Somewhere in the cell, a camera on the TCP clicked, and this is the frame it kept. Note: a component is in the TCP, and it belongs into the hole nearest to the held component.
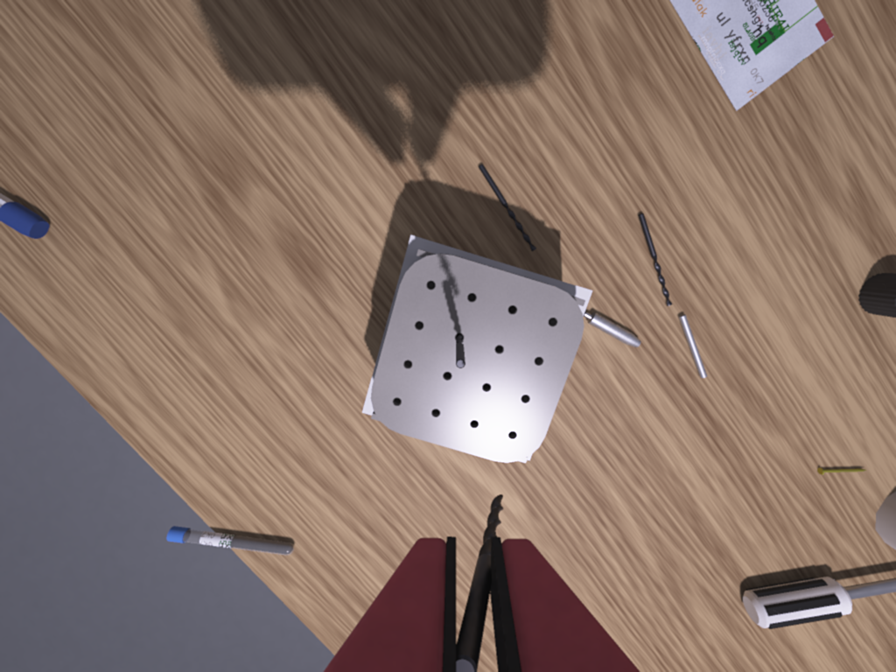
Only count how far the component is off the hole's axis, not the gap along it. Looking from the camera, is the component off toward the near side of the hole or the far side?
Far side
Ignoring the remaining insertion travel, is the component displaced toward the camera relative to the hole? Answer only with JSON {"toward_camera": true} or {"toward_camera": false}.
{"toward_camera": false}
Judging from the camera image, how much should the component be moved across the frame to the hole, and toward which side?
3.5 mm toward the right
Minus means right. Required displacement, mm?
-3.5 mm
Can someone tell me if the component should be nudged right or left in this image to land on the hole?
It should be nudged right.
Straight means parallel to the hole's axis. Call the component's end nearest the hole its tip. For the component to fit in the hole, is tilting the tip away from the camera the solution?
No
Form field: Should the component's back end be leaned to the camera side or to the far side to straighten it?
The back end should be leaned 15° to the far side.
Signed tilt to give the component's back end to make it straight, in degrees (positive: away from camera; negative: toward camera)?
+15°
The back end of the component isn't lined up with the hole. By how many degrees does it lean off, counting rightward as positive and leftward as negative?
-7°
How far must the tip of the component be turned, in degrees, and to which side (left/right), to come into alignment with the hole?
7 degrees, left
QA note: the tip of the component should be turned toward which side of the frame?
Left
